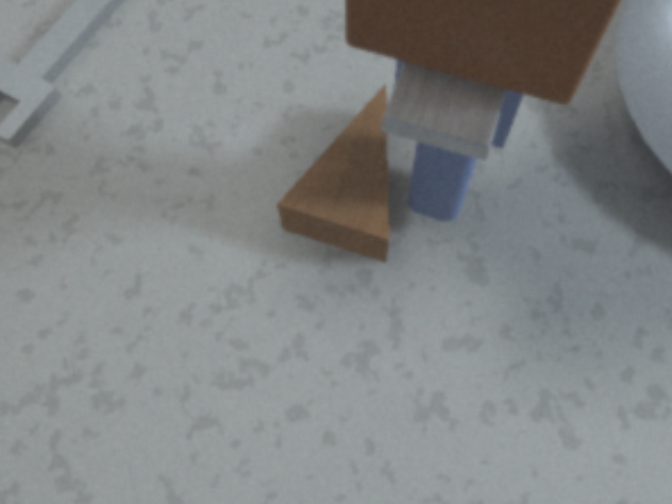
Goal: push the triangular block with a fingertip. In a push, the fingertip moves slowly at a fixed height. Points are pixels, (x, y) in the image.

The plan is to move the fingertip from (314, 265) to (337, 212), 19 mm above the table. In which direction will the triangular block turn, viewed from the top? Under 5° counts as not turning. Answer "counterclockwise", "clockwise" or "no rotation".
no rotation
